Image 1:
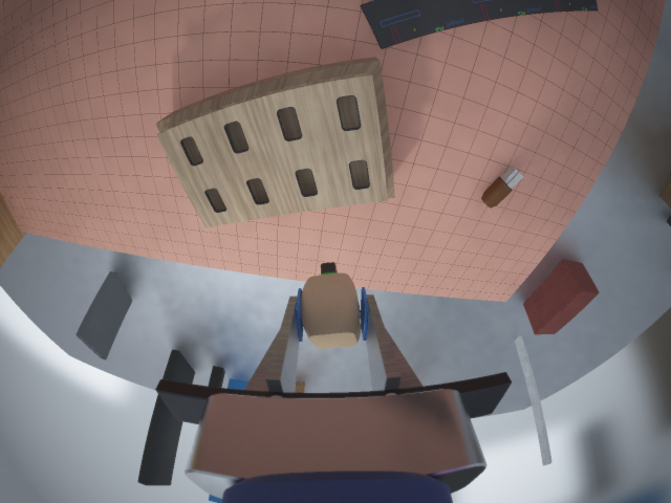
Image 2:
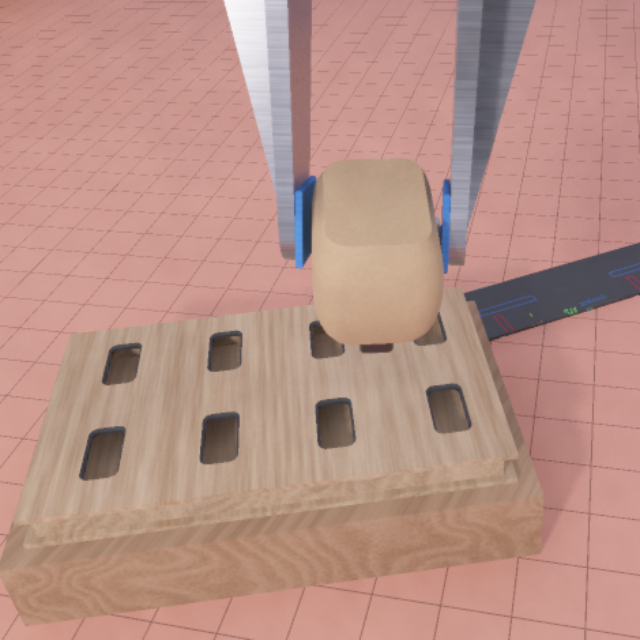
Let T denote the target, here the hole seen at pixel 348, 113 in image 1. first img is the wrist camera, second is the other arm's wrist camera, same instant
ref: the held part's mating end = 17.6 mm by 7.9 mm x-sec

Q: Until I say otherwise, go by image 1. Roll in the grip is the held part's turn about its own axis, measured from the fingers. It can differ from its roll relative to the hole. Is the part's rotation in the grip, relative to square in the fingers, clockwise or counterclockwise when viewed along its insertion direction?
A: Counterclockwise
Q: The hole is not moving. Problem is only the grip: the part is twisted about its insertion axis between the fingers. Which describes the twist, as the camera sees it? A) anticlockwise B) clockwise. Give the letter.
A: A
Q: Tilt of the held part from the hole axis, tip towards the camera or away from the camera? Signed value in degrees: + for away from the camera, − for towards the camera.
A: -12
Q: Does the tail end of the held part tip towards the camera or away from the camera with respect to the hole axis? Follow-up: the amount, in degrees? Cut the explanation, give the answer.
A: Away, 12°
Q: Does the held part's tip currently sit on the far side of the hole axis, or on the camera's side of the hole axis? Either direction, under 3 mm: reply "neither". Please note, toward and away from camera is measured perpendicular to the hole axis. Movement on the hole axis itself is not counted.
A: Far side
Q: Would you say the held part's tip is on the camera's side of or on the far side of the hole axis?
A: Far side
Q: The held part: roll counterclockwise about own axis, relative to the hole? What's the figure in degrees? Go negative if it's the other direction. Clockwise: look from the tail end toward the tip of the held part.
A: -3
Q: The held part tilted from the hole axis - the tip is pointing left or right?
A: Left
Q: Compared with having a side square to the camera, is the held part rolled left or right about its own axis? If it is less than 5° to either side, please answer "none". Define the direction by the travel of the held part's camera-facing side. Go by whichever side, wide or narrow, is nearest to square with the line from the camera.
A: Left
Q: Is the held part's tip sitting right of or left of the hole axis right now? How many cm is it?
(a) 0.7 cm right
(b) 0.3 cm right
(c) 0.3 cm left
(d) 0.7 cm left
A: d
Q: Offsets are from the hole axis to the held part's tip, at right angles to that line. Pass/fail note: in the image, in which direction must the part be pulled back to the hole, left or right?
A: Right
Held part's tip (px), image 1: (330, 270)
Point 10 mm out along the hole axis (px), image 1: (349, 118)
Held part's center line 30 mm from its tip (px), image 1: (333, 322)
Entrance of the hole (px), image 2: (426, 325)
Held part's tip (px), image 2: (374, 325)
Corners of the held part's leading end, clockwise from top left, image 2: (356, 300), (387, 298), (392, 352), (360, 353)
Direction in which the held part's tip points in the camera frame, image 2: [-0.01, 0.69, 0.72]
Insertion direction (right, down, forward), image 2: [0.07, 0.83, 0.56]
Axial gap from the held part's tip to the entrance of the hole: 5.3 cm
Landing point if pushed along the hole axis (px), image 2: (387, 480)
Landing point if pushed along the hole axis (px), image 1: (333, 211)
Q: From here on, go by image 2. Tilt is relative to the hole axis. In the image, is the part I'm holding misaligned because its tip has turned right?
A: No
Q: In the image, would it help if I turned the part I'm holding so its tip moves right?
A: Yes
